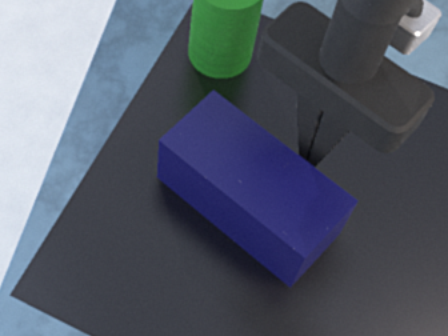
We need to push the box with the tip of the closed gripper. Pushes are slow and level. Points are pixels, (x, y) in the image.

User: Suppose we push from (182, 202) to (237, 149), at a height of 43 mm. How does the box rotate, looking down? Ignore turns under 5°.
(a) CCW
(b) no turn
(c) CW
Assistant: c
